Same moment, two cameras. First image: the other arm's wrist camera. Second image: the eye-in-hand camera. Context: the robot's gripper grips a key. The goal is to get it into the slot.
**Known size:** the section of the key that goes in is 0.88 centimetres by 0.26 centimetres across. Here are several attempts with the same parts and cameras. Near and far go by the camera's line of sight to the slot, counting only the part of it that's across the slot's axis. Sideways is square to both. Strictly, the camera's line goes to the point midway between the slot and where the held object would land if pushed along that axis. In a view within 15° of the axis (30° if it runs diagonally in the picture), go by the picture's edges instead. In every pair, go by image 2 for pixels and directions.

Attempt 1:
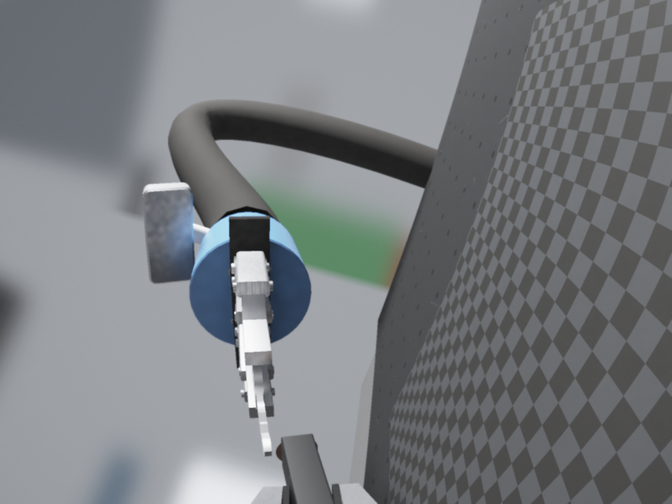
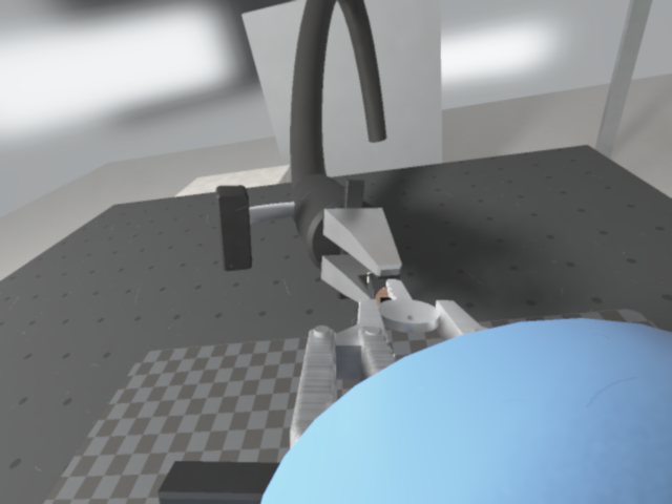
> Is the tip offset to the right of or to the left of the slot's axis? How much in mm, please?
5 mm right
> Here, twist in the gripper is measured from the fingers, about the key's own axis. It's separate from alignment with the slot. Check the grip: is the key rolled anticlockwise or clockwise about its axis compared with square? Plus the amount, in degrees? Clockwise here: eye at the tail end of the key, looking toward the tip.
0°
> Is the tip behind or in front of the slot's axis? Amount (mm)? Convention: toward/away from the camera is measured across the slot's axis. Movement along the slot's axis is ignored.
9 mm in front
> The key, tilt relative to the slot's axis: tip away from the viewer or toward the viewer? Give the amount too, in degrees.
0°
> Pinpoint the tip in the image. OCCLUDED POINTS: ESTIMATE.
[391, 281]
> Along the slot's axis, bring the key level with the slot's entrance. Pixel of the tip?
[391, 281]

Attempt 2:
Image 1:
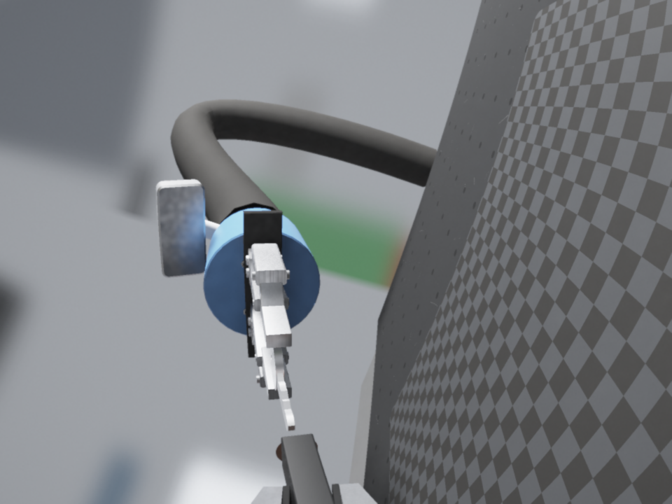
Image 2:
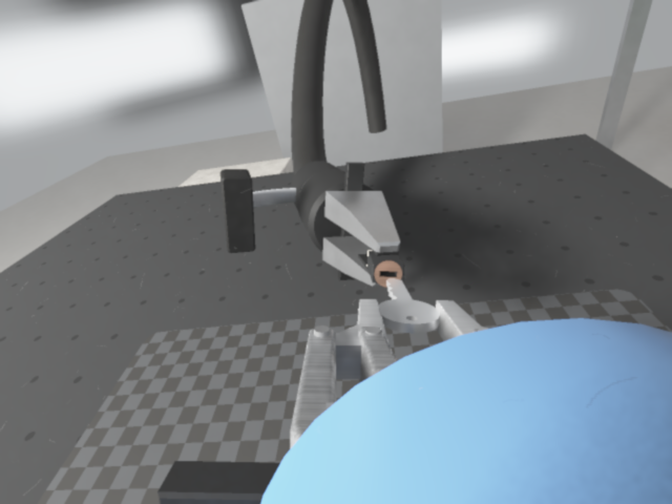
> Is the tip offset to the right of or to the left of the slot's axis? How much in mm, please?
0 mm
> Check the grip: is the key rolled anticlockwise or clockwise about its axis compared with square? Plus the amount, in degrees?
0°
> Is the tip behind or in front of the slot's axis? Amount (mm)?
0 mm
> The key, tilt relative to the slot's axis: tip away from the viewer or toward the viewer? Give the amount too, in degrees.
0°
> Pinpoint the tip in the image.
[391, 280]
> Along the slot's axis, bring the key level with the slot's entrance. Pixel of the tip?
[388, 274]

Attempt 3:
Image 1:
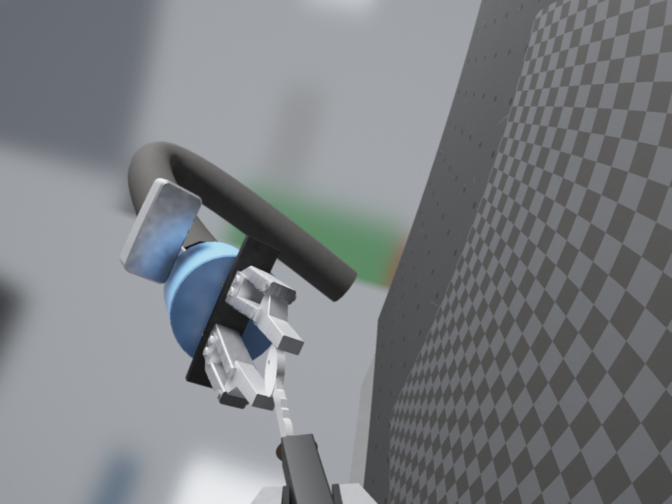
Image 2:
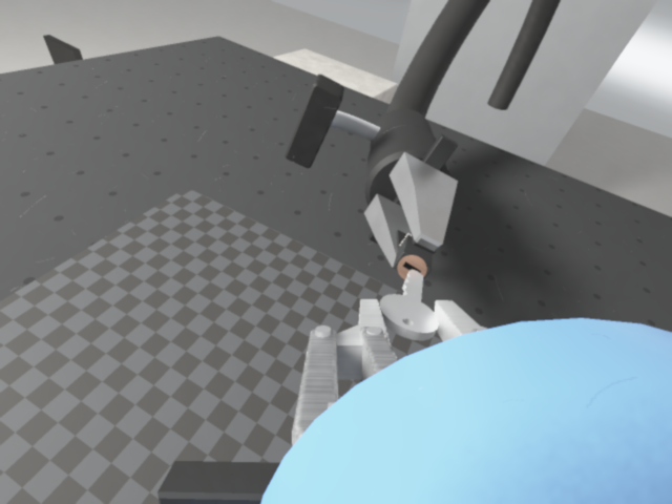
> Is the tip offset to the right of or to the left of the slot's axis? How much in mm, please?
1 mm right
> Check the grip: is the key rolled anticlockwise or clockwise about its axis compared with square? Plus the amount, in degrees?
14° clockwise
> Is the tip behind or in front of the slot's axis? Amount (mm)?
1 mm in front
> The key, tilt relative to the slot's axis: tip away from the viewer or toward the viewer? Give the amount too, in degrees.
0°
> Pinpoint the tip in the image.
[413, 272]
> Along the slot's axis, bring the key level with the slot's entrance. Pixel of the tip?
[414, 266]
